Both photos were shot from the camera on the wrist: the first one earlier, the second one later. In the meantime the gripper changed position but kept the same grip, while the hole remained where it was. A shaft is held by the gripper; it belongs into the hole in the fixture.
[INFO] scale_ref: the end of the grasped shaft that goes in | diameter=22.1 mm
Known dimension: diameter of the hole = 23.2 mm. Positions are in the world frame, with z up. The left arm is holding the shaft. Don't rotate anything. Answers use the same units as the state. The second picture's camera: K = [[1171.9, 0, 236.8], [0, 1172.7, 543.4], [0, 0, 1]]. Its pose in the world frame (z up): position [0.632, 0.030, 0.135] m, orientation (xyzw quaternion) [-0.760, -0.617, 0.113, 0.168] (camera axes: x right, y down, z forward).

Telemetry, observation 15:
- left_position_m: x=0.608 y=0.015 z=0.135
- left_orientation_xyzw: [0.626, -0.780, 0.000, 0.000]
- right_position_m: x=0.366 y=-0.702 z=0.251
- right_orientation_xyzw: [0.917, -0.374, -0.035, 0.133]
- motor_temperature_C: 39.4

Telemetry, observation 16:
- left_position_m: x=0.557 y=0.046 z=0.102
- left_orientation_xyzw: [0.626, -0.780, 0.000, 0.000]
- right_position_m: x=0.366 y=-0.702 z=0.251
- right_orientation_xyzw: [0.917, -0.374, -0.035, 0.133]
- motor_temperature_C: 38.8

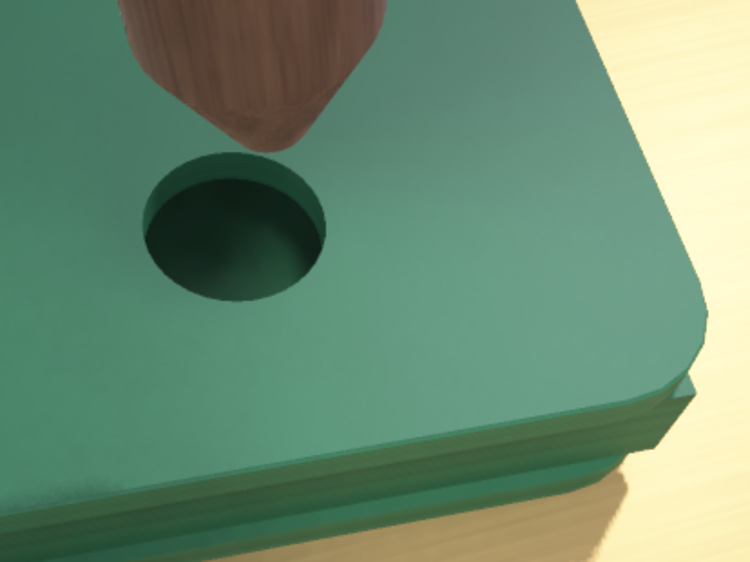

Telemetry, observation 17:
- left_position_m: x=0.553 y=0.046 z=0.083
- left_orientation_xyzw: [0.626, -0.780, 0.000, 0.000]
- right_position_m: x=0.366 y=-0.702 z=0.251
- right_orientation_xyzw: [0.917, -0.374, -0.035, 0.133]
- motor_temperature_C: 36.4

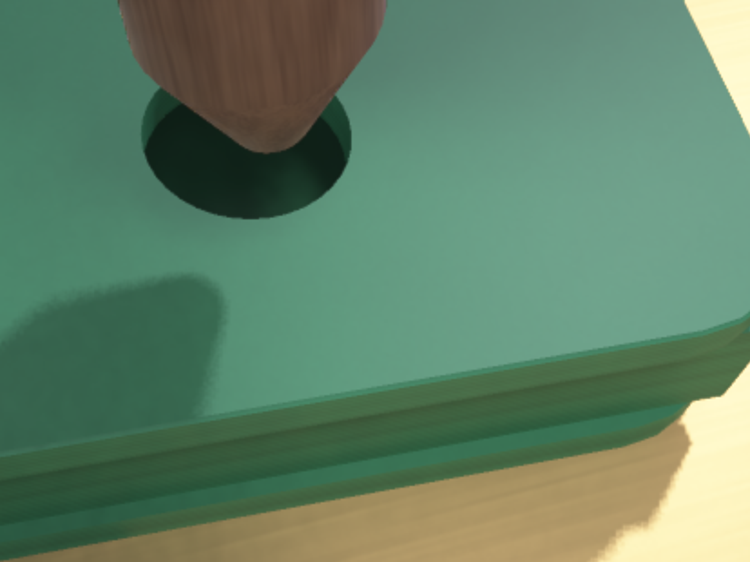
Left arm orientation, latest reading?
[0.626, -0.780, 0.000, 0.000]
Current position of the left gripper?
x=0.553 y=0.046 z=0.083
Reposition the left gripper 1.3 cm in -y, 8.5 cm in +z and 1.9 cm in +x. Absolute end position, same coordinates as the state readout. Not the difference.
x=0.572 y=0.033 z=0.168
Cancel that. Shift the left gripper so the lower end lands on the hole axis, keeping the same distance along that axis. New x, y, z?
x=0.541 y=0.047 z=0.083
